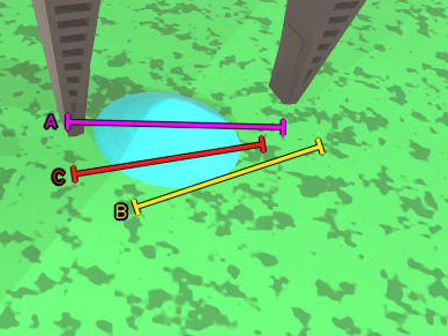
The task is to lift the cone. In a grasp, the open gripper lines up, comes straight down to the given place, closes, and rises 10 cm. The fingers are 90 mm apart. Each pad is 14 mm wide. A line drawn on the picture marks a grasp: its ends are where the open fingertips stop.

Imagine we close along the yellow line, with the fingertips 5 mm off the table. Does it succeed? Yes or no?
No
